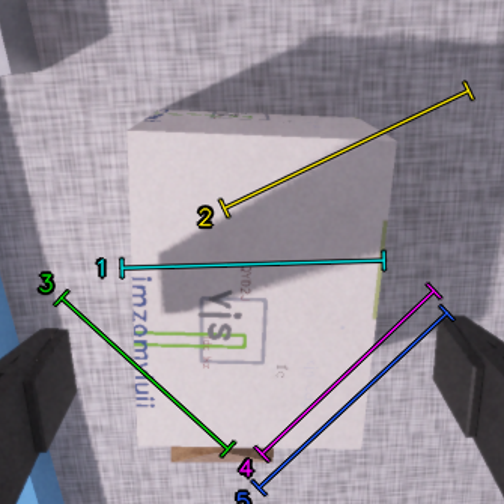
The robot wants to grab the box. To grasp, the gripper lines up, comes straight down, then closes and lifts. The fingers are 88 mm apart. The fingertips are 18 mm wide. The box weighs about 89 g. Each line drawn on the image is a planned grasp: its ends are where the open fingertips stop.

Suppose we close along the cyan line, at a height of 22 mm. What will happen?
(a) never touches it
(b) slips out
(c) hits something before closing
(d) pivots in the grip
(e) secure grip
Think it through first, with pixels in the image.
Open fingertips: (122, 268) and (383, 260)
Way in: clear.
The fingers overlap it by 31 mm from their tips.
Width at the pads: 69 mm
Once gripped, the pads press on it head-on.
Weight: about 89 g
Center of mass: (254, 271), 2 mm horizontally from the middle of where it's gripped
The pads can hold that.
Answer: e
